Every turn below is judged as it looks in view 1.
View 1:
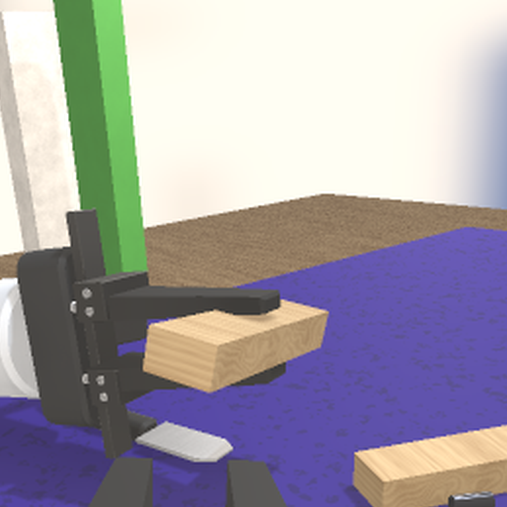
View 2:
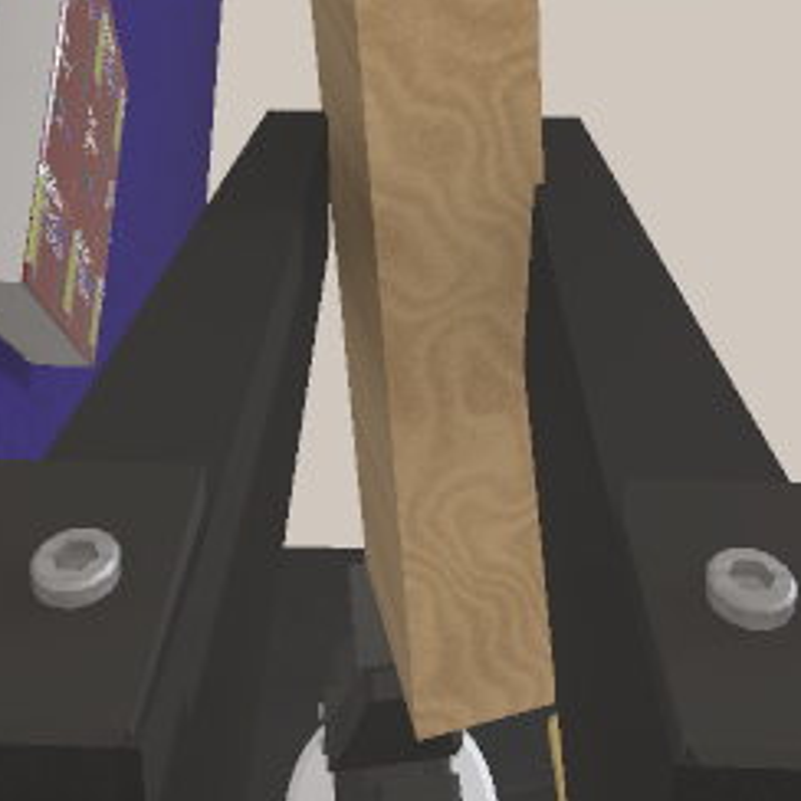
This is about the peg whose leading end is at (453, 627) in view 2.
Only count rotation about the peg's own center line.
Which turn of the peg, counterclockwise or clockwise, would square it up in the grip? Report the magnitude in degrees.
counterclockwise, 15°
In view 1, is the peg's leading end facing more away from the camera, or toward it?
toward
